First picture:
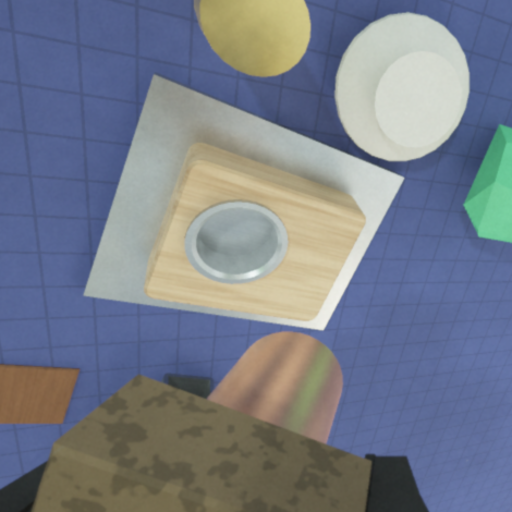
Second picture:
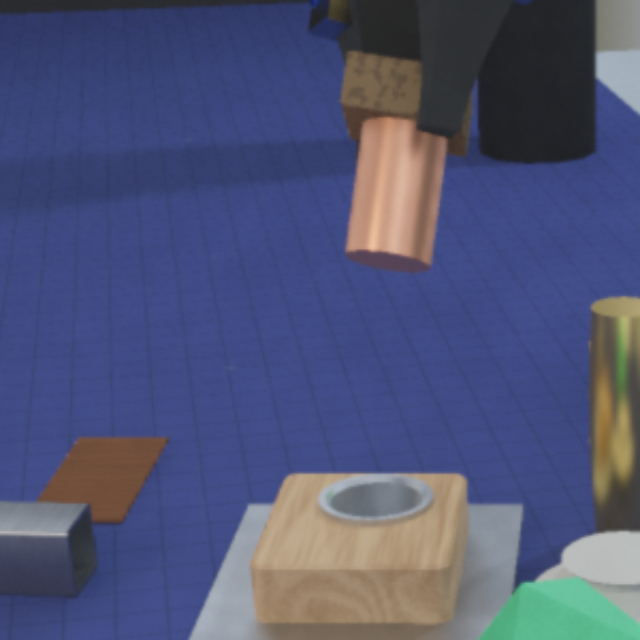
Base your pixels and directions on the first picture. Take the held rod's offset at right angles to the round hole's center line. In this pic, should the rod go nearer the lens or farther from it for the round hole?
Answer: Farther
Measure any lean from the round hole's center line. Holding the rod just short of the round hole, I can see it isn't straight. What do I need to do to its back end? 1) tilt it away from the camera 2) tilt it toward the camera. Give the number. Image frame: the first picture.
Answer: 1
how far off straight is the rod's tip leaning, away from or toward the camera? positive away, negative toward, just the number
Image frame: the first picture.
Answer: +22°
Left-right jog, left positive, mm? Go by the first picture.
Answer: 6.3 mm
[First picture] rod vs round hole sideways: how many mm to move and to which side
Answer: 6.3 mm, left
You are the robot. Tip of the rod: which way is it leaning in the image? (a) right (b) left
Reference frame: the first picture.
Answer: a
